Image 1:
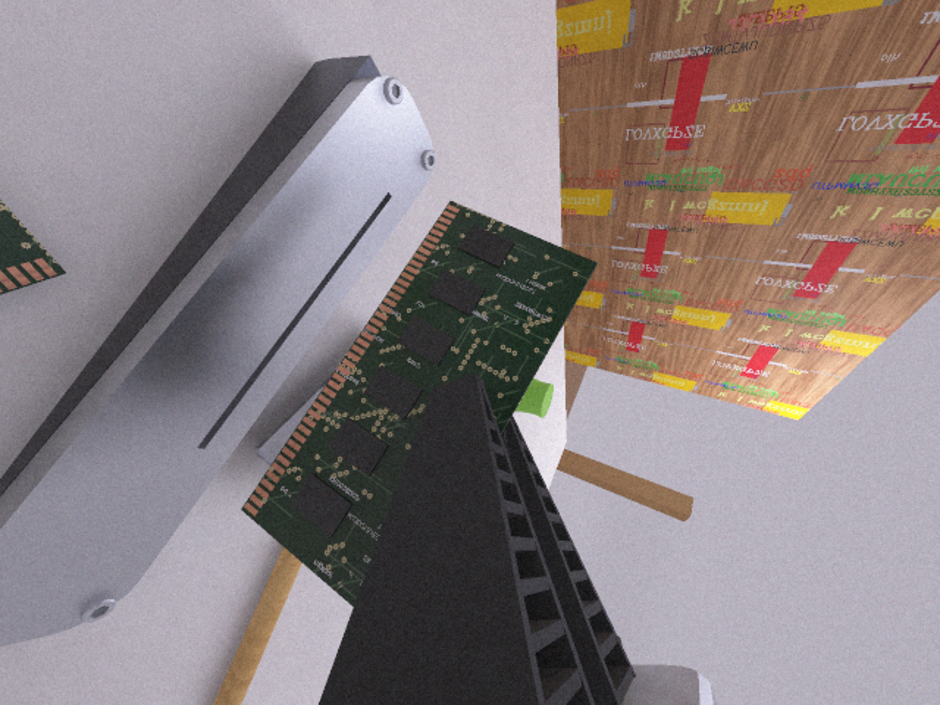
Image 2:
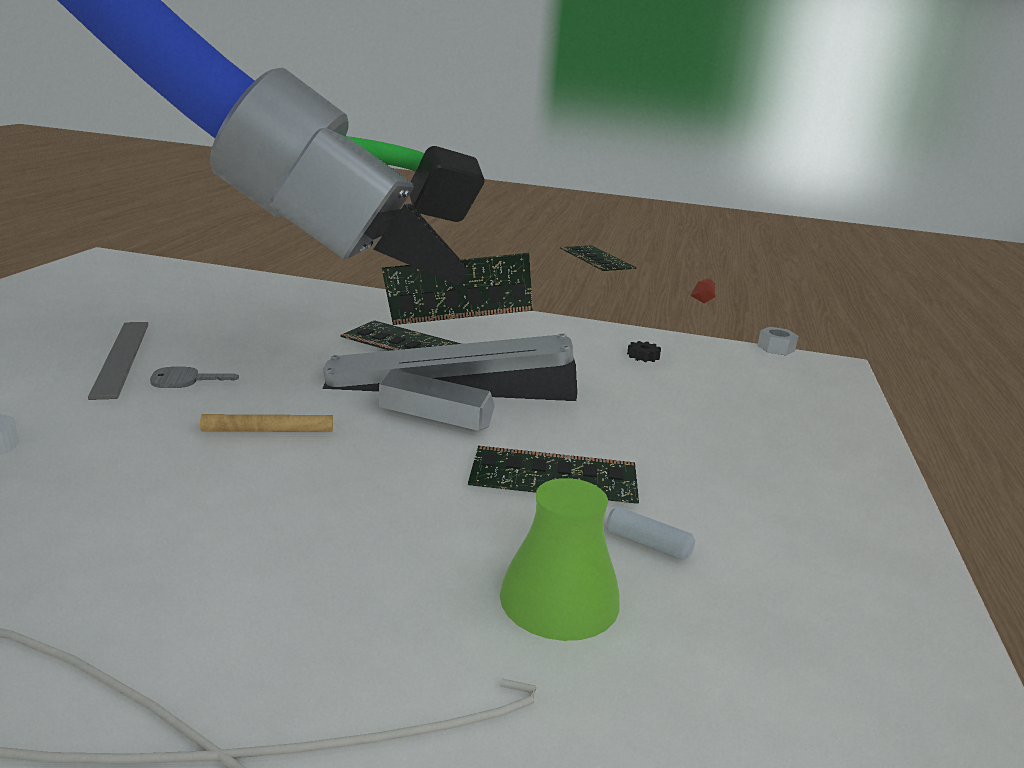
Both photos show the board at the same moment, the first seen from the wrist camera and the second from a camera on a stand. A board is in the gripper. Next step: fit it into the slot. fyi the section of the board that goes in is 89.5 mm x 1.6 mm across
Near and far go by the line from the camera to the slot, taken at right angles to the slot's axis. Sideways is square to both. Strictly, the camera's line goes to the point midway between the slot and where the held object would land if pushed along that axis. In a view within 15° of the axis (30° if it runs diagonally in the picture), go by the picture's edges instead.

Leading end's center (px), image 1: [355, 342]
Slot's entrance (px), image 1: [303, 310]
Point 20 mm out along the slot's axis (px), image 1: [344, 335]
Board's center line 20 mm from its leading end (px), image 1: [421, 381]
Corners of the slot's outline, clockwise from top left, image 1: [385, 196], [388, 201], [208, 443], [201, 441]
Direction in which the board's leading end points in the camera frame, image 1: [-0.85, -0.47, 0.25]
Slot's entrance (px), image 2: [467, 356]
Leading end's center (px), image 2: [463, 317]
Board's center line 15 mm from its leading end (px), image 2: [460, 297]
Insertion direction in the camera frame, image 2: [0.08, 0.91, 0.41]
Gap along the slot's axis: 26.4 mm
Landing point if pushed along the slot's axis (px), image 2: [467, 355]
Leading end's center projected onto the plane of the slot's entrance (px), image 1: [298, 308]

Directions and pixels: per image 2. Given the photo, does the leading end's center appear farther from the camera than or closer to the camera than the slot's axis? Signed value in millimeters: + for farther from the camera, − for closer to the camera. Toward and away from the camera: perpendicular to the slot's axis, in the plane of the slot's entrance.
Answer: 1.7

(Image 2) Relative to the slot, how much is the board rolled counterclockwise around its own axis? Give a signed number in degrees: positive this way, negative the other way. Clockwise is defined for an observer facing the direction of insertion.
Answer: 1

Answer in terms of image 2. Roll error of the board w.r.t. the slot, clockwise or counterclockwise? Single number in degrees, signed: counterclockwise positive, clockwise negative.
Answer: 1

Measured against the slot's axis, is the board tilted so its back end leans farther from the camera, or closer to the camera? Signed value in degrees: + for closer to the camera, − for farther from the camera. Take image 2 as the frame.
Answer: 15

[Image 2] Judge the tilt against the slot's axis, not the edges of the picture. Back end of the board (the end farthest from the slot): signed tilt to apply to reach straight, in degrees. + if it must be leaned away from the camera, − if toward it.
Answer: 15°
